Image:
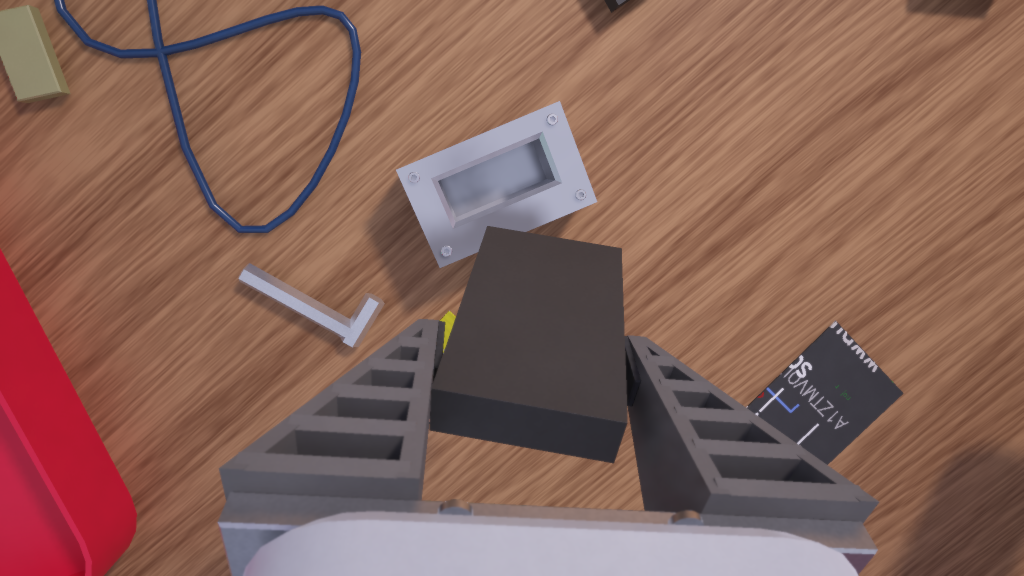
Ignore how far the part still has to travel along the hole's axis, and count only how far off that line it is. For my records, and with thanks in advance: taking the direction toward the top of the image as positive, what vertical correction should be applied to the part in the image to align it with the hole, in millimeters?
+19.9 mm
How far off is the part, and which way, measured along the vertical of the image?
19.9 mm toward the bottom
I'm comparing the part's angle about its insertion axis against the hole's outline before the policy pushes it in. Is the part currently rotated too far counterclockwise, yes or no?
No.
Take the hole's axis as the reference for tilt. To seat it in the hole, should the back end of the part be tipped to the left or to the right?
right
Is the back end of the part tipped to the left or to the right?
left
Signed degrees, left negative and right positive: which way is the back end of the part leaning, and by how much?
-12°
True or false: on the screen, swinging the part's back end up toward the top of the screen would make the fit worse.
False
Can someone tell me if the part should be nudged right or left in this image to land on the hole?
It should be nudged left.
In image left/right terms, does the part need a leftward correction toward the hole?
Yes
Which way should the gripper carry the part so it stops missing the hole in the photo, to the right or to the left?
It should carry it to the left.
